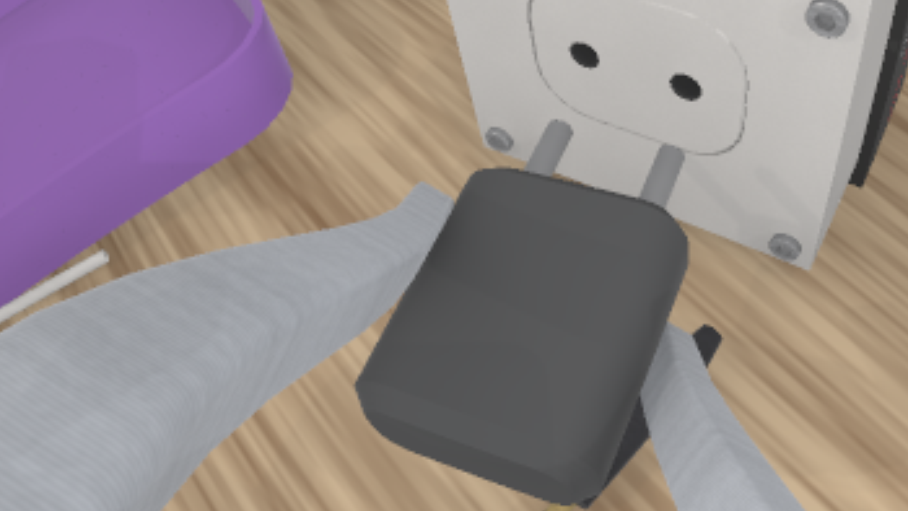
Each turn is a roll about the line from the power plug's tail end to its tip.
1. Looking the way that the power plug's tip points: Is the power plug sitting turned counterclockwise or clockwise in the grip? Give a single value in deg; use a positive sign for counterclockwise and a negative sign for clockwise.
29
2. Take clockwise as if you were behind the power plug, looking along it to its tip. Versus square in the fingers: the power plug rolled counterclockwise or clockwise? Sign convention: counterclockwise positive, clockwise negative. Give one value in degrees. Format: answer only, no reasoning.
29
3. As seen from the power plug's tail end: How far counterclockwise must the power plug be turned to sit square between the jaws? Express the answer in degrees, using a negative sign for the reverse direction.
-29
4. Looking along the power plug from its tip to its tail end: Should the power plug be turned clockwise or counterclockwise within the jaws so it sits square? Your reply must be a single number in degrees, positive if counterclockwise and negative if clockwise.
29
